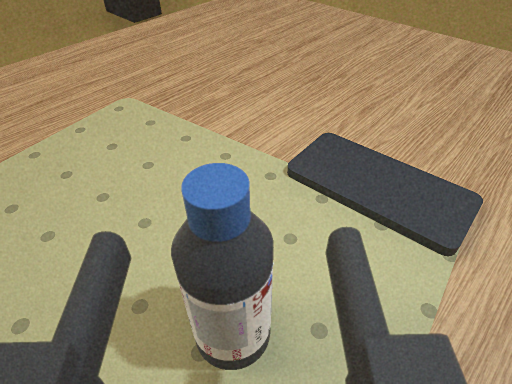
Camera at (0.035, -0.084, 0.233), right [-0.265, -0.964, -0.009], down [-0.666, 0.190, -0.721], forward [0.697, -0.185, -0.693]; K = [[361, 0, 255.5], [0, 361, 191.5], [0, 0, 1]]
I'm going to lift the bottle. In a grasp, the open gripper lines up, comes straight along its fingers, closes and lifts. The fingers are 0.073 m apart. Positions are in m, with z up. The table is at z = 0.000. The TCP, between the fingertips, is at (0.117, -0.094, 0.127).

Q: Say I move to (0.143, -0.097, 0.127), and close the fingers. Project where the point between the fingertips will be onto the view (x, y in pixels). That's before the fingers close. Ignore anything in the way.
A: (220, 196)

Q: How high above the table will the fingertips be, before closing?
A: 0.127 m

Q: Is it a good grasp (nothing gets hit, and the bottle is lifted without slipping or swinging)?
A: Yes
